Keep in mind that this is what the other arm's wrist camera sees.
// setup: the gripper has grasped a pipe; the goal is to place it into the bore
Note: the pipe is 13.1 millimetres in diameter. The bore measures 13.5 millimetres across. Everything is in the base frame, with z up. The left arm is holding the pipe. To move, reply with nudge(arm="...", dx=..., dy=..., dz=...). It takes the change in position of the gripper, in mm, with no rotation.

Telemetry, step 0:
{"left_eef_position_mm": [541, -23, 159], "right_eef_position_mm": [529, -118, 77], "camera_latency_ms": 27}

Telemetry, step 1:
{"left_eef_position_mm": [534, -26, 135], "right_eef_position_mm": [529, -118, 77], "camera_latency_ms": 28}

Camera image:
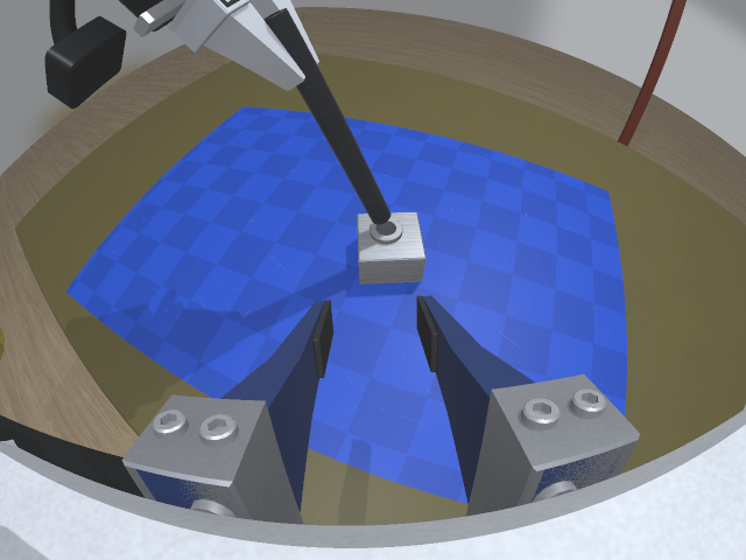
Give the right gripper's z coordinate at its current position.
77
